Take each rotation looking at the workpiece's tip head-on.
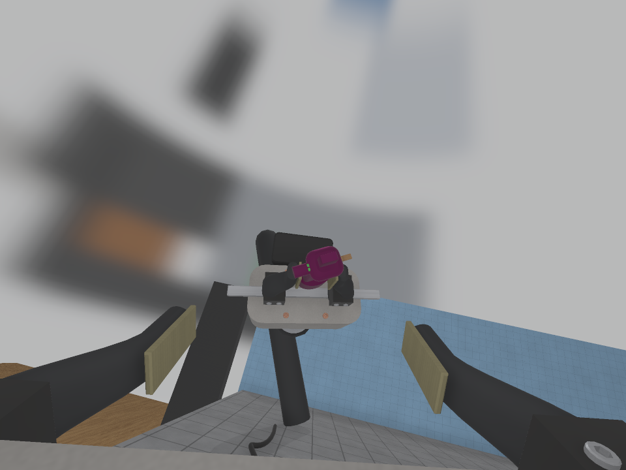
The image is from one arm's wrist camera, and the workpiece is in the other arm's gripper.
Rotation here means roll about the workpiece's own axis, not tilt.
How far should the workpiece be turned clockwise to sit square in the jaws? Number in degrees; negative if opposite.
18
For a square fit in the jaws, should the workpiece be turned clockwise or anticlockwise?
Clockwise
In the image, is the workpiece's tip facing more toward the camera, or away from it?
Toward
